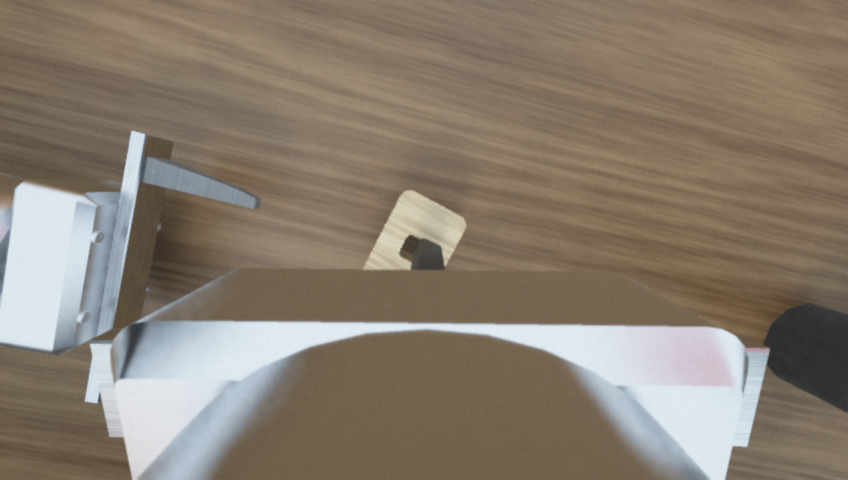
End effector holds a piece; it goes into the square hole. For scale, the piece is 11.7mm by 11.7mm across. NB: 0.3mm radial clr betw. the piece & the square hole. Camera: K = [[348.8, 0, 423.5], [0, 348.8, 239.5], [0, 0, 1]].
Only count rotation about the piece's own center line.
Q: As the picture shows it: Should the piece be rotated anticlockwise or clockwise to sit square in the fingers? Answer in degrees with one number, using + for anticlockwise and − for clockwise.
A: 24

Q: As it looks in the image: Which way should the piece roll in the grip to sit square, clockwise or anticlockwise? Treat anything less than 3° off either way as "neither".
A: anticlockwise
